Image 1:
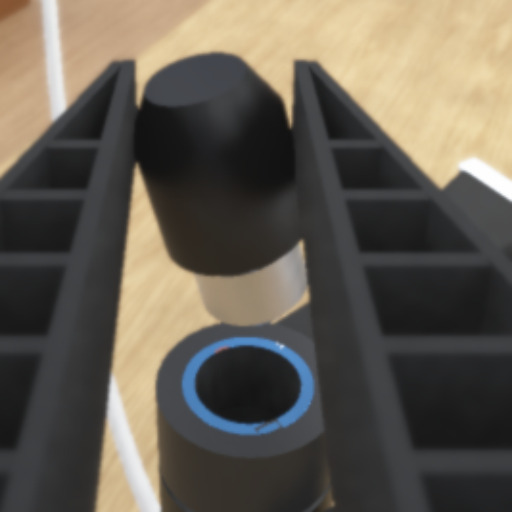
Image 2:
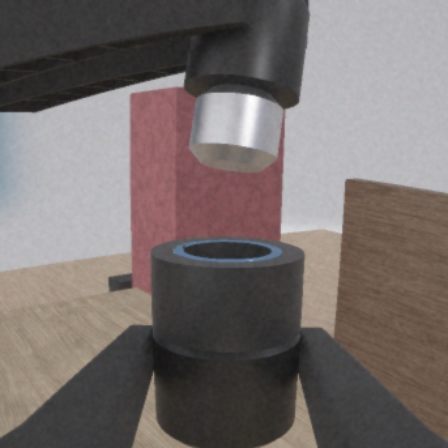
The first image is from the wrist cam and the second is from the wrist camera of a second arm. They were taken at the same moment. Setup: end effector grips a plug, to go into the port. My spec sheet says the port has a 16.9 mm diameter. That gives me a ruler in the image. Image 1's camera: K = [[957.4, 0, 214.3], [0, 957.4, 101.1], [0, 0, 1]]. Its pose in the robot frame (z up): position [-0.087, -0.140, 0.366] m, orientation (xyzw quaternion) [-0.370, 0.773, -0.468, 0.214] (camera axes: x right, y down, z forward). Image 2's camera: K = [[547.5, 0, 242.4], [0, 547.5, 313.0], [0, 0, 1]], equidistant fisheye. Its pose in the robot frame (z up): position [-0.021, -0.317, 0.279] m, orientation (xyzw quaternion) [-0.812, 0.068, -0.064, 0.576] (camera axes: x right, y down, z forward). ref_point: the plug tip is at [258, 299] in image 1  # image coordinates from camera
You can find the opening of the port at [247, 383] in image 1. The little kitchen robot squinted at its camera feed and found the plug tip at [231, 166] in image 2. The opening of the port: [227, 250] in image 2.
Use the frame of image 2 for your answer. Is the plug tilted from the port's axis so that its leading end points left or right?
left

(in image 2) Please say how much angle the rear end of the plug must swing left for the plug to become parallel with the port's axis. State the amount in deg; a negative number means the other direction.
7

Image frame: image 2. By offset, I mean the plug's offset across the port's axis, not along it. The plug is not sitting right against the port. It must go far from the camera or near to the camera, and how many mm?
Far from the camera, by 1.7 mm.

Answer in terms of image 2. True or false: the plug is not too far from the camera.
True

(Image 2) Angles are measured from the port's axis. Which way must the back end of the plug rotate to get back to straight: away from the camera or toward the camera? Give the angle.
Toward the camera, 12°

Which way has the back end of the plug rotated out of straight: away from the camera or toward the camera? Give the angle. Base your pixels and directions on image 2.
Away from the camera, 12°

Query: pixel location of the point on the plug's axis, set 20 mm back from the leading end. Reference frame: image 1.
[227, 192]

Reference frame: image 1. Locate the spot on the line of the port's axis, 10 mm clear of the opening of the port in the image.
[249, 335]

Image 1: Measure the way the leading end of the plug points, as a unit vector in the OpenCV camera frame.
[0.24, 0.85, 0.47]

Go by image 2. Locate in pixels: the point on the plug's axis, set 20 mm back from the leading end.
[245, 64]

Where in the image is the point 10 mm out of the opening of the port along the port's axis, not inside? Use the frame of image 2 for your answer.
[228, 197]

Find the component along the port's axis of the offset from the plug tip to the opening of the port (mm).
16.0

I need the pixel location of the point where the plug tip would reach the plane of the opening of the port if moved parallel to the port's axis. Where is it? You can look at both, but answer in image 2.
[229, 251]

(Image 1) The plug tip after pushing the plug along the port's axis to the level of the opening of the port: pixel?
[256, 377]
